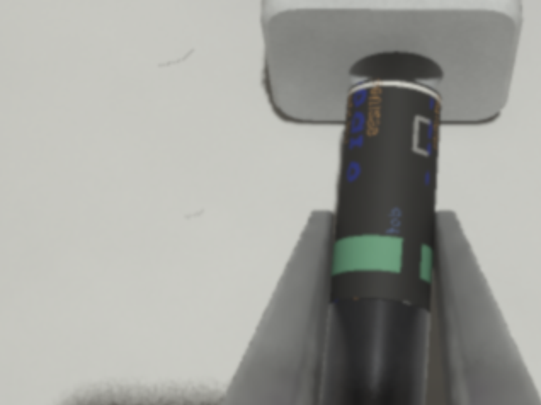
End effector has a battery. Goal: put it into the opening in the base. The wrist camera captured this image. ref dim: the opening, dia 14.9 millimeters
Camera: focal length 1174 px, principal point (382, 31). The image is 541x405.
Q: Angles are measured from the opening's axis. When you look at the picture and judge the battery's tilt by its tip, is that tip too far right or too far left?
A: The tip is too far right.
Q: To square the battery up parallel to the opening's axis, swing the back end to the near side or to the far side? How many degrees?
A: near side, 5°
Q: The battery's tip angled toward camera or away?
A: toward
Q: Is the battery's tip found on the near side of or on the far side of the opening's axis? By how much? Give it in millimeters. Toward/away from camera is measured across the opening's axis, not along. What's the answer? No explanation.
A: near side, 3.6 mm
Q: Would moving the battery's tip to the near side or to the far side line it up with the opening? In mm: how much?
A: far side, 3.6 mm
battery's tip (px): (394, 95)
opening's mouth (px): (395, 75)
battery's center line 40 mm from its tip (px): (375, 363)
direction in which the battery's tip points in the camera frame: [0.07, -0.90, 0.44]
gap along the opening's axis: 5.4 mm
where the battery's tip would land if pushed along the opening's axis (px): (394, 63)
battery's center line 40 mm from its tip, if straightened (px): (394, 357)
